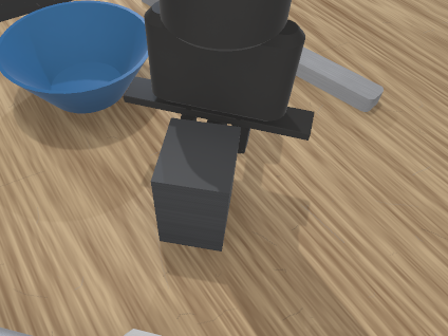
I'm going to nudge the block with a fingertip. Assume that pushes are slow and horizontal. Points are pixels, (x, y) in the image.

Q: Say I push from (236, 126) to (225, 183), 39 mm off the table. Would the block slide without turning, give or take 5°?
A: No
